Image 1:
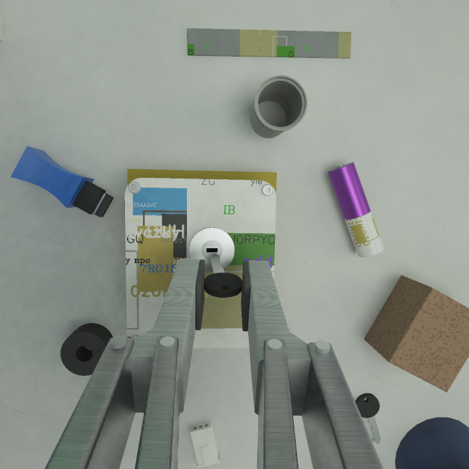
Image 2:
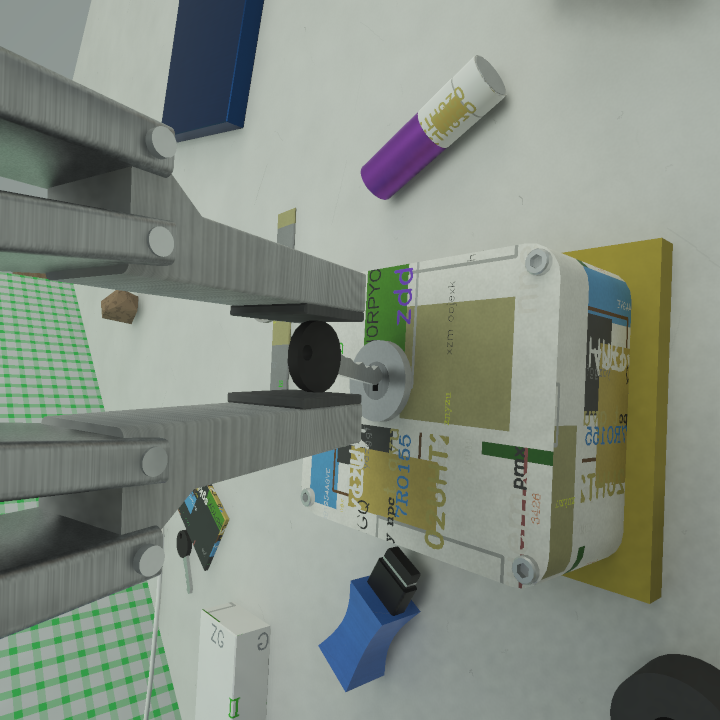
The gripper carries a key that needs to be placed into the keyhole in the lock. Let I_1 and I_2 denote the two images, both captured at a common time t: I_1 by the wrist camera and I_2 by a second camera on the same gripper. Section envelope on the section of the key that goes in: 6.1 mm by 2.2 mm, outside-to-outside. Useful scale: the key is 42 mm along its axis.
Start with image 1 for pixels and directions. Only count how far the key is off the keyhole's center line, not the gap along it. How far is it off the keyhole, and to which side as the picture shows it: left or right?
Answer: 1.3 mm to the right
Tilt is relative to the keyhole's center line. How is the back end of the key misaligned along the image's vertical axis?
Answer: Tilted down
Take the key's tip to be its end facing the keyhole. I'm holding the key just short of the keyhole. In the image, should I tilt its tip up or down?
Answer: Down
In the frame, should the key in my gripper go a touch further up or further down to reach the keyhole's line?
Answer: up
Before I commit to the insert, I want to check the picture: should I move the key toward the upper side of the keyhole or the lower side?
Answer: Move it toward the upper side in the picture.
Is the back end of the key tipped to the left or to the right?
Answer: right
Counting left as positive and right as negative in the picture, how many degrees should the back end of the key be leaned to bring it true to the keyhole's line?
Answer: 6°
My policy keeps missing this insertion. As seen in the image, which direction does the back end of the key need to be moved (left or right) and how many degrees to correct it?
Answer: Left, 6 degrees
